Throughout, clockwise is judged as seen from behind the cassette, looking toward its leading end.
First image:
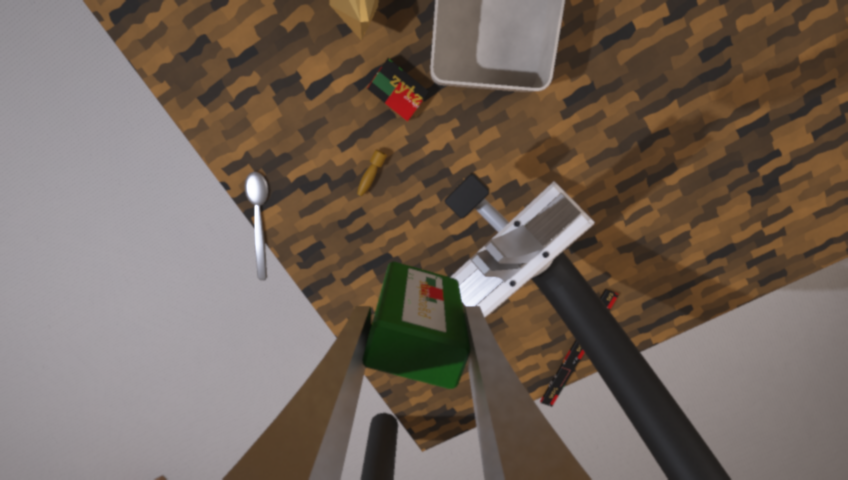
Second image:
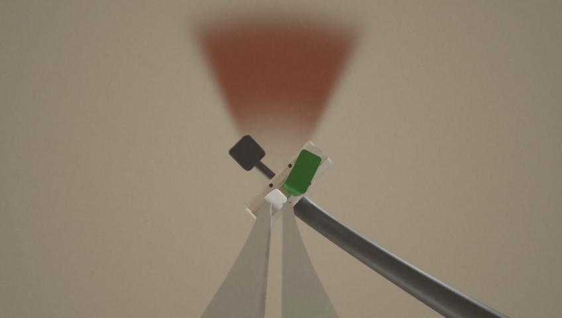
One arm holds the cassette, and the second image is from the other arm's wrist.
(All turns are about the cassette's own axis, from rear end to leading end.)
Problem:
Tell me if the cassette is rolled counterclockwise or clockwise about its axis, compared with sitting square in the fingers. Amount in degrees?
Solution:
17 degrees clockwise
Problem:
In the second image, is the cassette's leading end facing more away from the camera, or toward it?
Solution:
toward
